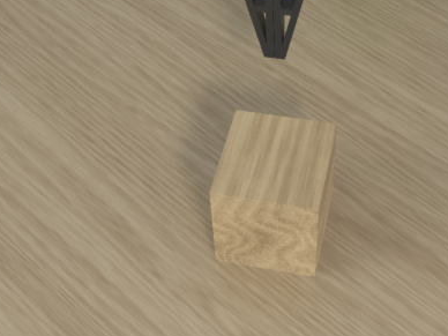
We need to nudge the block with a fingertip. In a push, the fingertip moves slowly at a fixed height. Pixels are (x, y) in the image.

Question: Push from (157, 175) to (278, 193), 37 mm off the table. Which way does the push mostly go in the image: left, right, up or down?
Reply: right

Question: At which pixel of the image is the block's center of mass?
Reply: (275, 193)

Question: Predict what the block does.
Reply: It slides, and turns counterclockwise by about 35° (seen from above).
